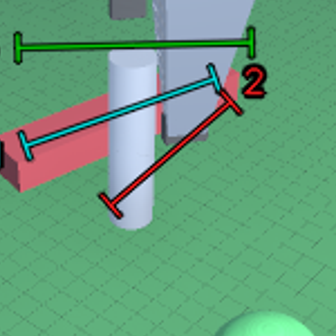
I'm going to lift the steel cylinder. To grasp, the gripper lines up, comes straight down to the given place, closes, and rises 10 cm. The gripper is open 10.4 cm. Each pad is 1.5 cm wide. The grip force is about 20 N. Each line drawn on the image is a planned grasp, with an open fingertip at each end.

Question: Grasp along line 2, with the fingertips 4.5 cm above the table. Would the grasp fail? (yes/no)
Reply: yes
